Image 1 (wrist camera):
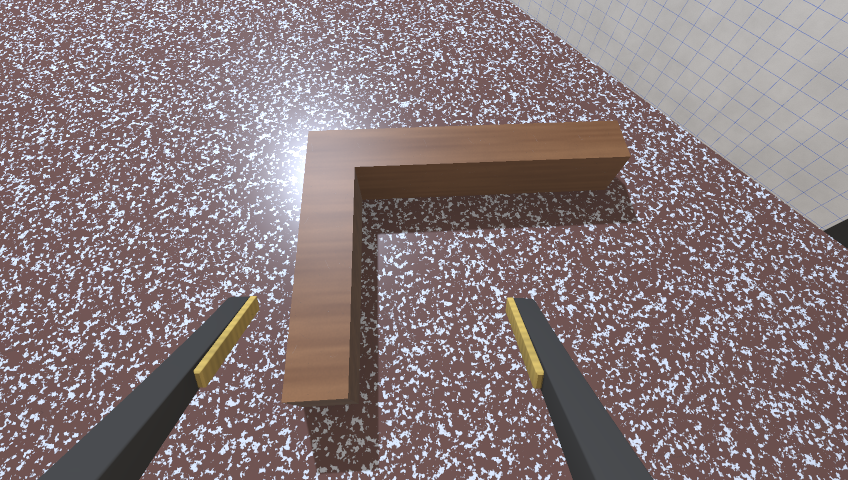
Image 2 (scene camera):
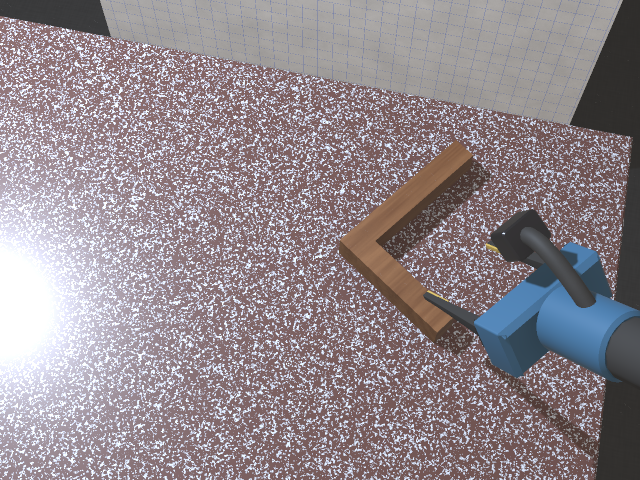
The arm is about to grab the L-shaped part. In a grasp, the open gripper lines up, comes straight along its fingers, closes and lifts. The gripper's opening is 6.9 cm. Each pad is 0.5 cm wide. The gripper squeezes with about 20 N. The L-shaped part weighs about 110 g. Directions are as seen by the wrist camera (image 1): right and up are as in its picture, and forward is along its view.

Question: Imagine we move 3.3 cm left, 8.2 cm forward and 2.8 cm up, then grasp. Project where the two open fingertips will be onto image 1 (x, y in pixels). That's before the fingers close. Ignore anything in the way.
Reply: (264, 218) and (403, 219)

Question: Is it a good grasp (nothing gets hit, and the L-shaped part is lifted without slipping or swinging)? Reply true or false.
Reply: true

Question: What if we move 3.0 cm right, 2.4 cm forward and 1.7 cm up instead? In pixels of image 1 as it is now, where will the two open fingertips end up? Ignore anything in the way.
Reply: (377, 240) and (578, 242)

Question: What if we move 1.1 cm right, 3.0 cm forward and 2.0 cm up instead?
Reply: (326, 232) and (518, 234)

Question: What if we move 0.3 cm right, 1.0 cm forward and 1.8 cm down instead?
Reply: (283, 357) and (510, 358)

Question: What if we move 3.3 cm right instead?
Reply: (377, 302) and (623, 303)
